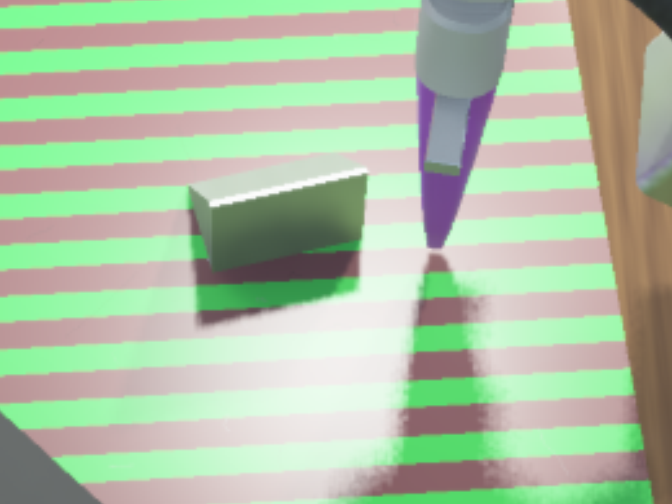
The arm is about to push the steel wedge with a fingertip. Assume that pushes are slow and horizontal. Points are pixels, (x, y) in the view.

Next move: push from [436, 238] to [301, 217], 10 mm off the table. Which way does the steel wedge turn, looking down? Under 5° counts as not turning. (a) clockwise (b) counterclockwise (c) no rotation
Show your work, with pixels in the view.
In the view, it goes mostly left.
The center of mass is at [279, 202]. Projected to the push's height, it's at [278, 211].
The push's line passes through the center of mass.
Pushing left, through the center of mass, slides it with almost no turn.
Answer: c
